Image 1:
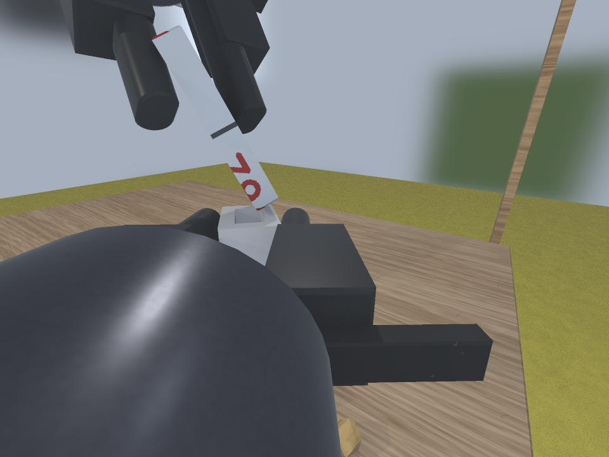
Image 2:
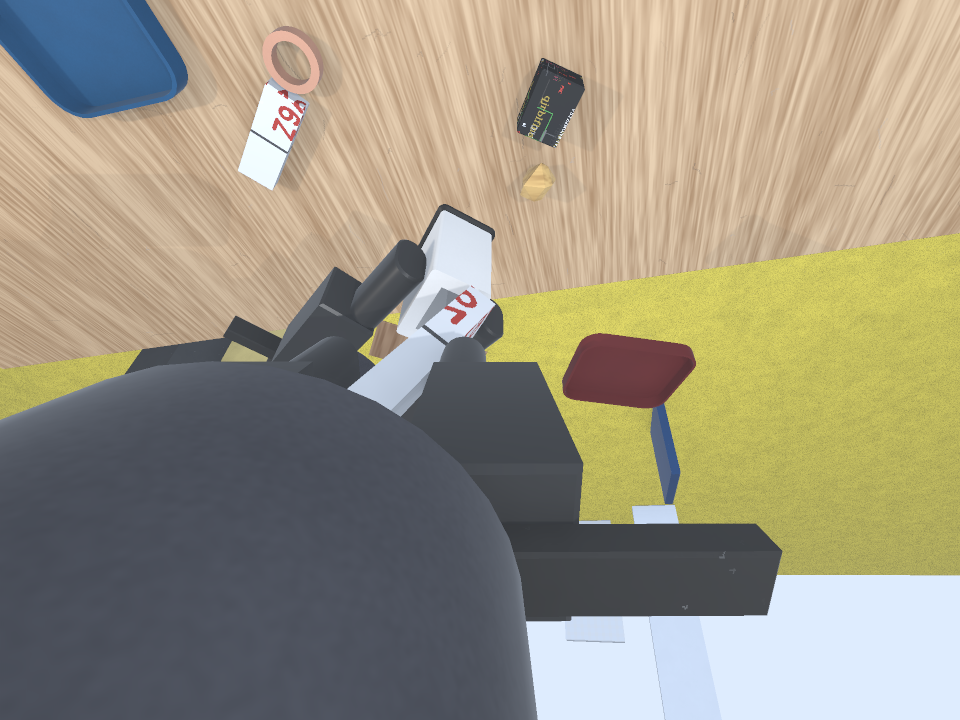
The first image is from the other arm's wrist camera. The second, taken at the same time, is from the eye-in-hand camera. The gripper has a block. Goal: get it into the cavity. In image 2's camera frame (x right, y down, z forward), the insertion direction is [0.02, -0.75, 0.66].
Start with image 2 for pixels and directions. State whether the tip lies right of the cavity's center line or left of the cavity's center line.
right
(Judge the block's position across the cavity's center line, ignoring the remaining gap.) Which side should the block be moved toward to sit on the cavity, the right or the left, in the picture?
left
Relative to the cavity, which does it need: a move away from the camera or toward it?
away
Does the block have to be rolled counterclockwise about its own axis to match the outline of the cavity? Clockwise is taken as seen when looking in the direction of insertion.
no
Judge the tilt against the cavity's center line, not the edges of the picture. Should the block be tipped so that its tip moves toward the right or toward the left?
Its tip should move toward the left.
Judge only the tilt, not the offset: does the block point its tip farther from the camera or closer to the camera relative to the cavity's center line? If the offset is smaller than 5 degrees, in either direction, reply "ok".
farther
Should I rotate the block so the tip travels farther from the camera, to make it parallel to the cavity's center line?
no
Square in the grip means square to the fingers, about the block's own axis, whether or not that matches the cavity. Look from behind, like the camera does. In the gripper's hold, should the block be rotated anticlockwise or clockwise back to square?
It should be rotated anticlockwise by 30 degrees.
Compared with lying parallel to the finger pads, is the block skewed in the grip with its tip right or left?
right
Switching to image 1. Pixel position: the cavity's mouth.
(248,214)
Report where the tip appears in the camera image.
(265,200)
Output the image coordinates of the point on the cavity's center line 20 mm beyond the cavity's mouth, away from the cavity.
(245,169)
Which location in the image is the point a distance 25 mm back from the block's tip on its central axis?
(236,152)
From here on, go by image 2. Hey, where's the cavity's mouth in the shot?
(441,314)
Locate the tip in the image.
(470,316)
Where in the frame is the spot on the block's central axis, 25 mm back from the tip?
(437,347)
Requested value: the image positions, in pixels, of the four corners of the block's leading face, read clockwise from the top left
(473,287), (493,303), (467,342), (448,327)
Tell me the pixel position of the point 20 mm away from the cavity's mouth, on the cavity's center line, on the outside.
(437,352)
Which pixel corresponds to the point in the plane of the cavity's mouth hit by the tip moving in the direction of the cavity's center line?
(470,308)
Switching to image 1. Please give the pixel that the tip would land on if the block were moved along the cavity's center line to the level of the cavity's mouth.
(265,209)
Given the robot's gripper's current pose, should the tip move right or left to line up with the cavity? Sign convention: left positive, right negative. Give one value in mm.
7.7
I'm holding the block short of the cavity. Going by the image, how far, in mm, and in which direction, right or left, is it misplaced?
7.7 mm, right
